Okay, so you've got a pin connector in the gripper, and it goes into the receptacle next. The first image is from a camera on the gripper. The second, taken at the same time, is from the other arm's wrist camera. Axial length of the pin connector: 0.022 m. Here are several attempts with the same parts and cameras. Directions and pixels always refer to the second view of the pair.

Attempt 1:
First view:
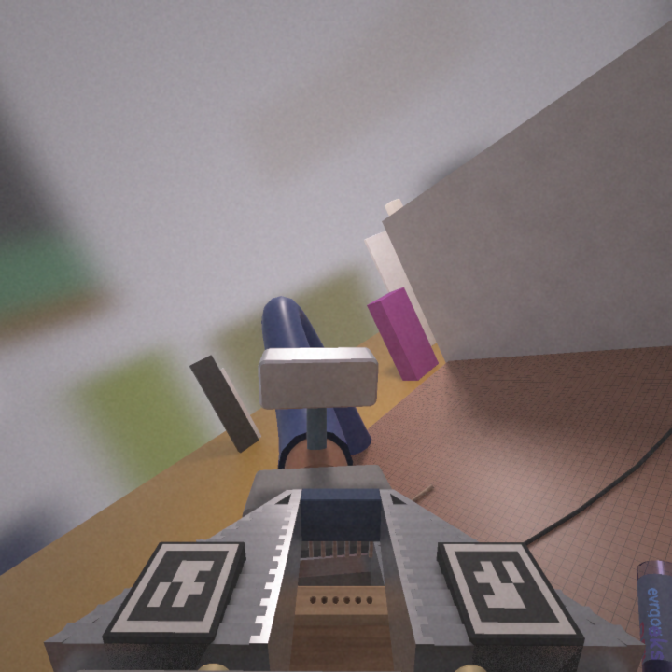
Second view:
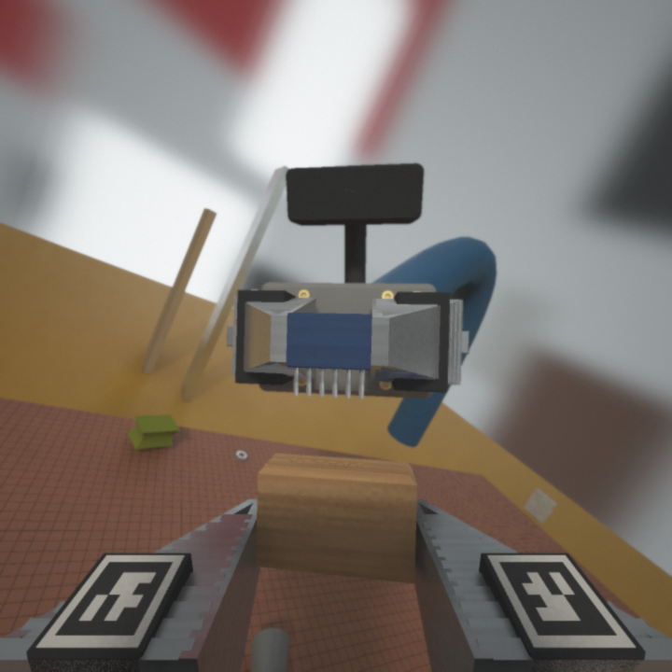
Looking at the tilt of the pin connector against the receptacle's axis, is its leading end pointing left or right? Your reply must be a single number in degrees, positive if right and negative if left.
0
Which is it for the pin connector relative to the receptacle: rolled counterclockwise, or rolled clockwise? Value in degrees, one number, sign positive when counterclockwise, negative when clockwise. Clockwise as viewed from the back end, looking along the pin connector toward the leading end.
0
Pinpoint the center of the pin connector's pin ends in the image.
(328, 396)
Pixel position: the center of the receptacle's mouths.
(326, 462)

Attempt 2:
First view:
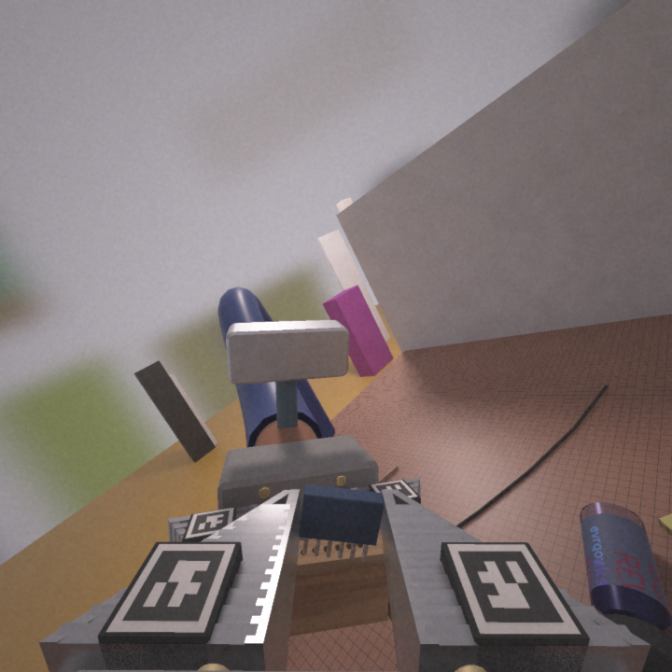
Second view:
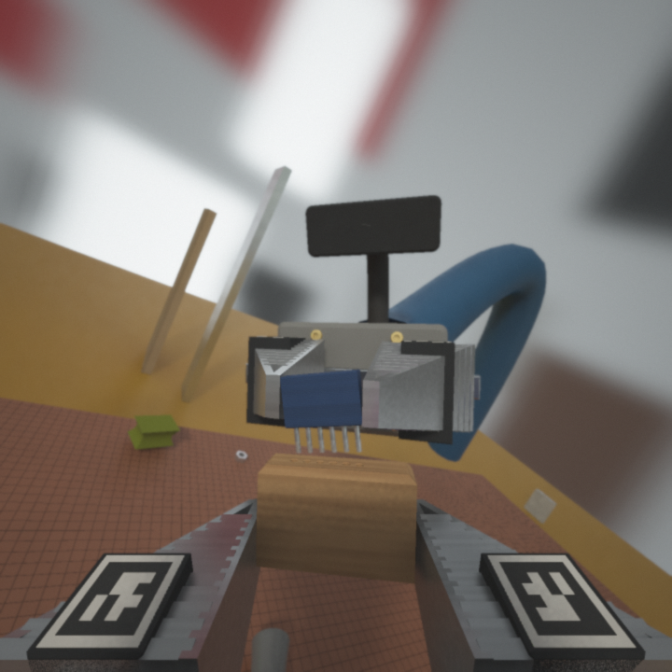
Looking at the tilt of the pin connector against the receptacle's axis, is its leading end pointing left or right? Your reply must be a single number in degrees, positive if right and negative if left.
8
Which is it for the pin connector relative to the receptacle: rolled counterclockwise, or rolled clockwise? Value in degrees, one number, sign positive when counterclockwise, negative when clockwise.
-8
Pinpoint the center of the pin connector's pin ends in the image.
(328, 451)
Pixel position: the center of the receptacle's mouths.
(326, 462)

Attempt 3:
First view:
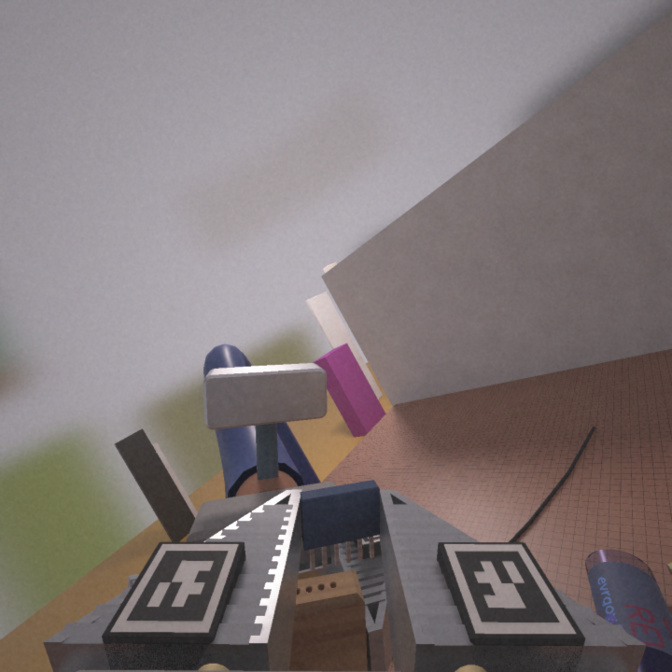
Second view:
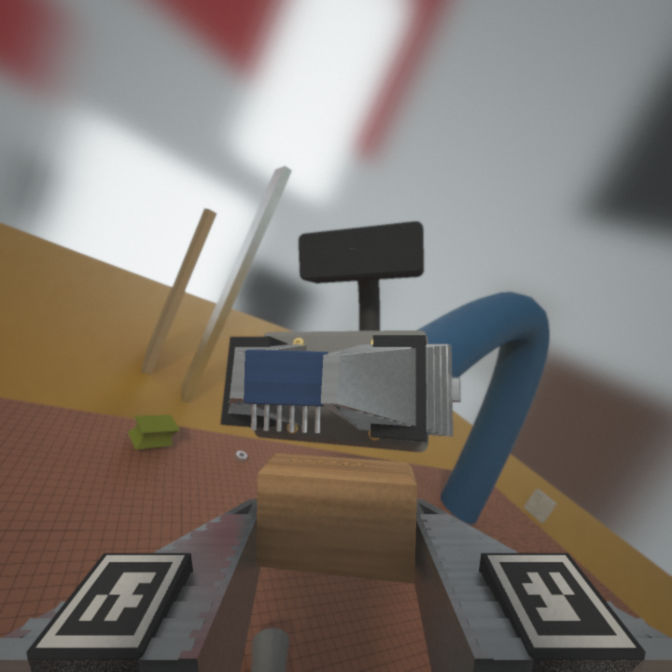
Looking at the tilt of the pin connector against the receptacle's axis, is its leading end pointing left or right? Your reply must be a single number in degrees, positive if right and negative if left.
0
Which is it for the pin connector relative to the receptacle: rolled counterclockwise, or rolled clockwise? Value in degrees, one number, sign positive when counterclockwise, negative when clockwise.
4
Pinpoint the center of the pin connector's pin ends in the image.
(285, 430)
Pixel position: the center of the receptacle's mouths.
(326, 462)

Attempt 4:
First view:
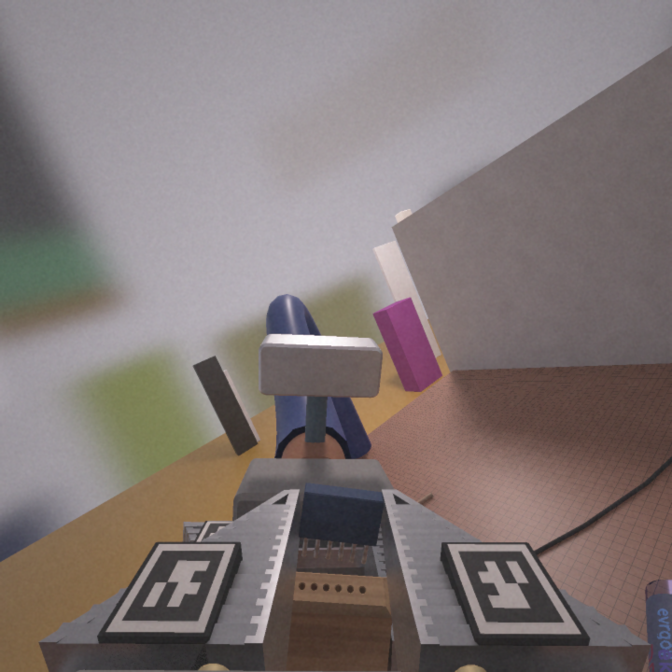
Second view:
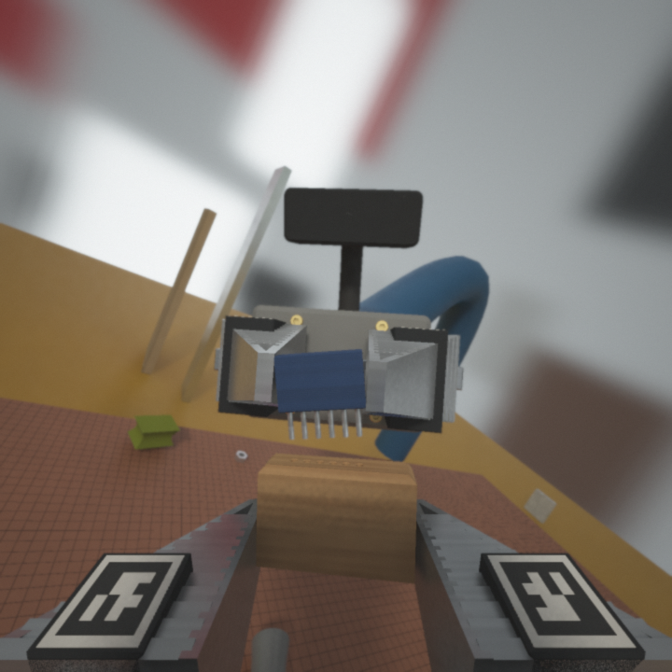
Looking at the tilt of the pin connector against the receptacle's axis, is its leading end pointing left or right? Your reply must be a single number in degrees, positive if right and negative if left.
6
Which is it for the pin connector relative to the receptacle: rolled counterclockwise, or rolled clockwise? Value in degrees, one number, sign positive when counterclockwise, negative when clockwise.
2
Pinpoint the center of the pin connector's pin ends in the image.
(325, 437)
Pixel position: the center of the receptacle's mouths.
(326, 462)

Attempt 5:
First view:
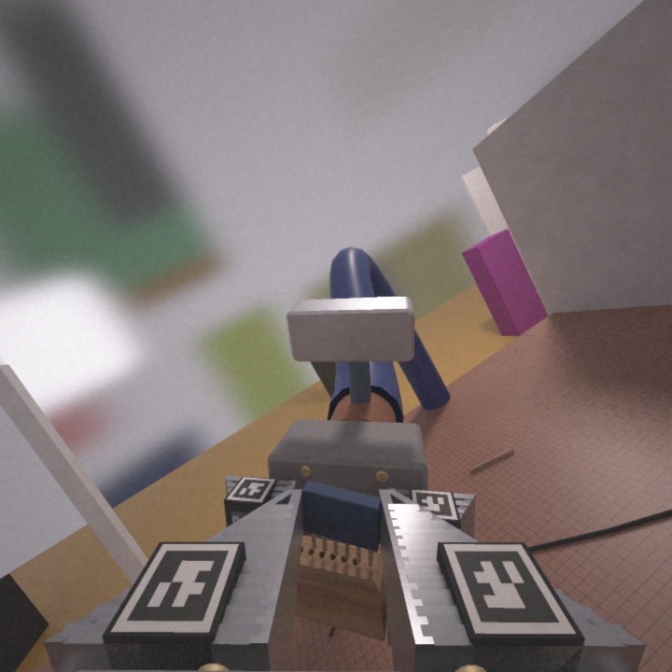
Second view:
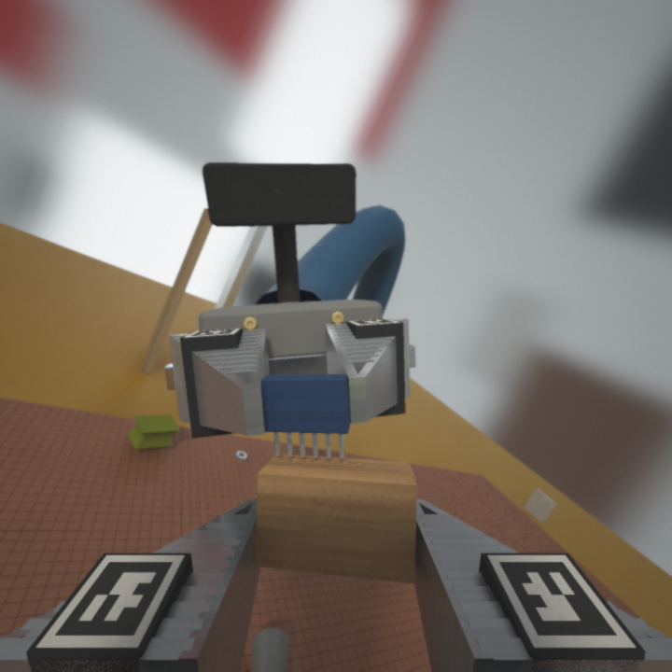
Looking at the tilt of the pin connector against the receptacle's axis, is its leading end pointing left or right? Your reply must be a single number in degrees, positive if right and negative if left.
5
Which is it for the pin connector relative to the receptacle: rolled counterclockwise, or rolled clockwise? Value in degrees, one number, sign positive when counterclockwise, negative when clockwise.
-3
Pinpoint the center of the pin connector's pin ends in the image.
(309, 456)
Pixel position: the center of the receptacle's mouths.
(326, 462)

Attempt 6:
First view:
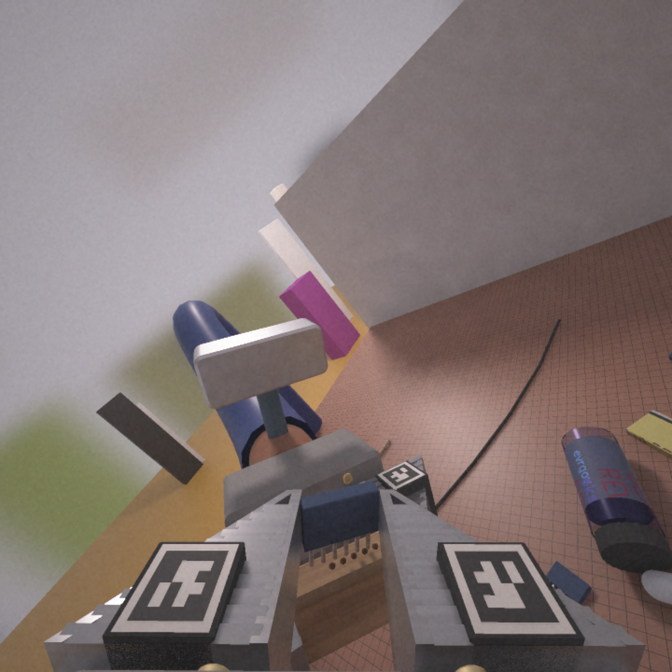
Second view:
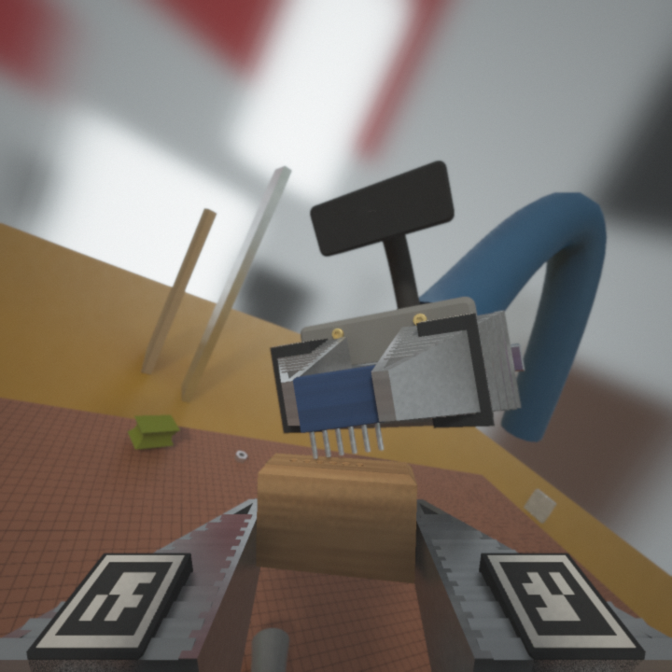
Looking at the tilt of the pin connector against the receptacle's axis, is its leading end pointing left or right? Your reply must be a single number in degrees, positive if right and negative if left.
11
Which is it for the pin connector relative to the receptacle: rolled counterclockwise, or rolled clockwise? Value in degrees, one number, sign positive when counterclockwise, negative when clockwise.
1
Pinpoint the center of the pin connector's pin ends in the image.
(348, 453)
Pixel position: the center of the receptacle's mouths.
(326, 462)
